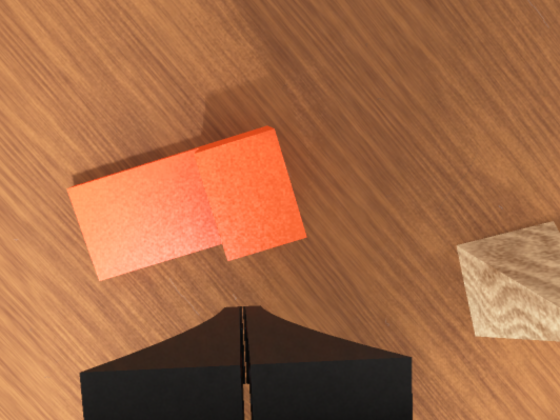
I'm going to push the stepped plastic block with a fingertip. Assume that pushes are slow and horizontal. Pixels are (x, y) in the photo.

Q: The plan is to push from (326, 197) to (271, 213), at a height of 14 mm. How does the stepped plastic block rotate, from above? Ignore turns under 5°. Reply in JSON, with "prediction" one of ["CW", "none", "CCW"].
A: {"prediction": "CW"}
